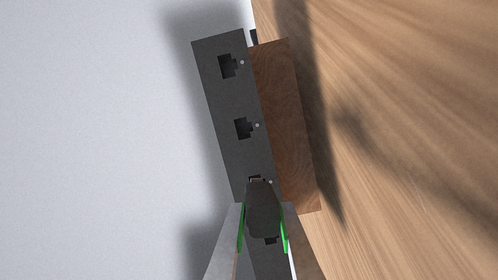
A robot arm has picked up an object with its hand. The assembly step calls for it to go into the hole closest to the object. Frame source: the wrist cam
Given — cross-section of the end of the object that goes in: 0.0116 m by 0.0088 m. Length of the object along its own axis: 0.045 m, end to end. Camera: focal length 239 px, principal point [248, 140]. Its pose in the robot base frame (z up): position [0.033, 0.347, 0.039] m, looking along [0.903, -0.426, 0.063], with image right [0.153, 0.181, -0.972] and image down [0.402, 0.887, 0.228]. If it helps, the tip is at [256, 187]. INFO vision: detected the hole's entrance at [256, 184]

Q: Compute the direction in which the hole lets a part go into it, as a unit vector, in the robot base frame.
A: [0.80, -0.60, 0.00]
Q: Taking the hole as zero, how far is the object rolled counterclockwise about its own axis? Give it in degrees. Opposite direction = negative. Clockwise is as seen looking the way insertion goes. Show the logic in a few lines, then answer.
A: Across its tip, its midline runs from [248, 188] to [264, 187]
Matched to the hole, that would run from [249, 189] to [264, 185]
So it's rolled about 11° clockwise
Answer: -11
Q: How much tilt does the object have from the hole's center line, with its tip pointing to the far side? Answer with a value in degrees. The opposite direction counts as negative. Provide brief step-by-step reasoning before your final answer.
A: If it were straight, the object would be seen about 24° from end-on
It's seen about 17° from end-on
Its back end leans 24 - 17 = 7° to the near side, so its tip points to the far side
Answer: 7
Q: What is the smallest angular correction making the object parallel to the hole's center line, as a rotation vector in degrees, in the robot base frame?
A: [3, 3, -6]
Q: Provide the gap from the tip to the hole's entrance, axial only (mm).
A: 5.1
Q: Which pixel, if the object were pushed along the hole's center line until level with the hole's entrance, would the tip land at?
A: [256, 184]
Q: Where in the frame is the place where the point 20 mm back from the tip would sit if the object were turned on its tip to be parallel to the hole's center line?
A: [257, 204]
